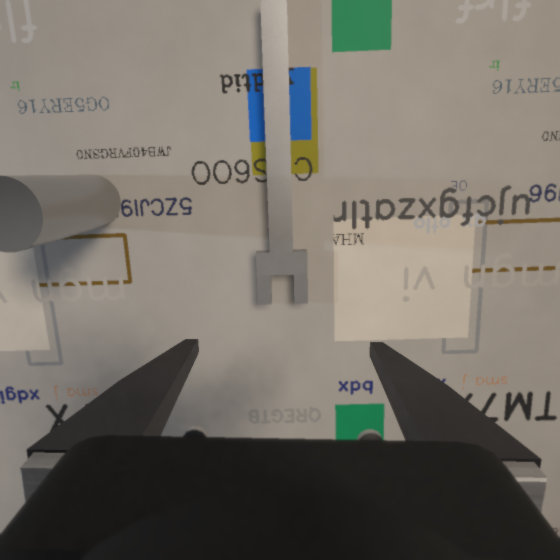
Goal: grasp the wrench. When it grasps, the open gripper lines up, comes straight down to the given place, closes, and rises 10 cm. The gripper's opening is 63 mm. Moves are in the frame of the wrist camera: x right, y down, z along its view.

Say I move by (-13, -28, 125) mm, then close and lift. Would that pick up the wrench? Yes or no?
Yes

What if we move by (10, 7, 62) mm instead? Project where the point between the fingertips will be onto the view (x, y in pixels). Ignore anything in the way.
(301, 342)

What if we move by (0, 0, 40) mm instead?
(283, 333)

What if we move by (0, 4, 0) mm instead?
(284, 358)

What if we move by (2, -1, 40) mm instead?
(286, 332)

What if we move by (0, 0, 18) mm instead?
(283, 340)

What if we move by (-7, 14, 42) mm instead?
(268, 363)

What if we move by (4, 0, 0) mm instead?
(295, 346)
